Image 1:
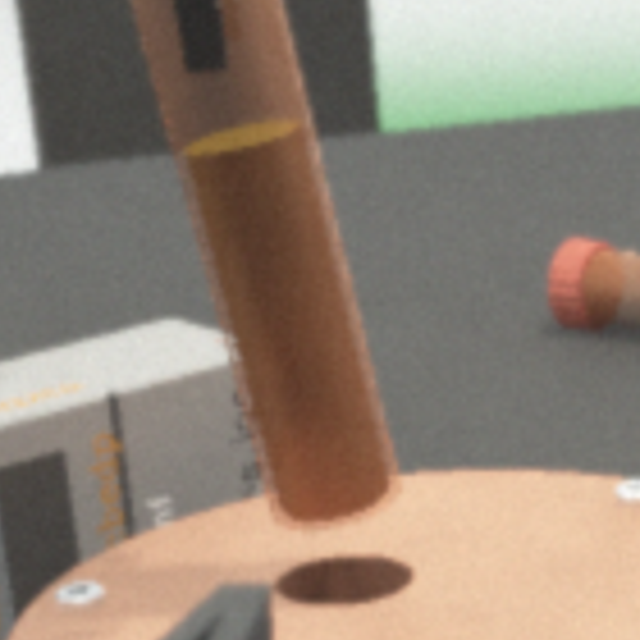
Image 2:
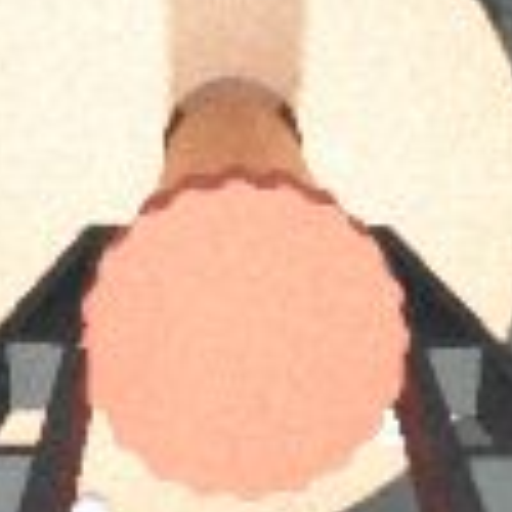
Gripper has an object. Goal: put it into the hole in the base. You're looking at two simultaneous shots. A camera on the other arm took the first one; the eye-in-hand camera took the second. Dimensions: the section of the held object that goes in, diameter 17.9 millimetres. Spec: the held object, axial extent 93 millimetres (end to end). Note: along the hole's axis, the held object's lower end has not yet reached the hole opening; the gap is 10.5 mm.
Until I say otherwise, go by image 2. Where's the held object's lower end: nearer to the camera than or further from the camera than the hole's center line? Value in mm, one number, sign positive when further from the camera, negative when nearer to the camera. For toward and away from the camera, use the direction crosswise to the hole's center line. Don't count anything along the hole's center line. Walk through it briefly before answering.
Image 2: leading end at [233, 166], hole at [232, 144]
Image 1: leading end at [338, 507], hole at [344, 580]
Let g be the gap along the axis, d the offset away from image 2's camera, and s the offset to the right in image 2
s ≈ 0.0 mm
In image 2 it looks 2.8 mm out along the axis: 0.26 g + 0.96 d = 2.8
In image 1 it looks 9.8 mm out along the axis: 0.93 g - 0.01 d + 0.36 s = 9.8
Solving: g = 10.5 mm, d = 0.1 mm
So: 0.1
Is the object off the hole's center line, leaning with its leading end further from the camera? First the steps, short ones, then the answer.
Leading end at [233, 166]
50 mm back along its center line: [237, 233]
If it were straight, that would be at [238, 308]
The difference has a component of 72.4 px nearer to the camera
At about 9.65 px/mm, that's 72.4 / 9.65 = 7.5 mm
Its rear end leans asin(7.5 / 50) = 9° that way, so its leading end points further from the camera
So: yes
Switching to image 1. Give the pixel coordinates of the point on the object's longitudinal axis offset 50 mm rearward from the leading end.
[244, 146]
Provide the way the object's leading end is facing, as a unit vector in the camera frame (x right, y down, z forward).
[0.20, 0.90, 0.39]
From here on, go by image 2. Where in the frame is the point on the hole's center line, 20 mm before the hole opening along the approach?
[233, 187]
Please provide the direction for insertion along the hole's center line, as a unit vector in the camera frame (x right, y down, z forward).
[0.01, -0.34, 0.94]
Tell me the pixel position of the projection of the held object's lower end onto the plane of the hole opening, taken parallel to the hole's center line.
[232, 145]
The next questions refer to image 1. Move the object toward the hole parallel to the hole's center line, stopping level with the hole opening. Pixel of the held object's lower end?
[345, 579]
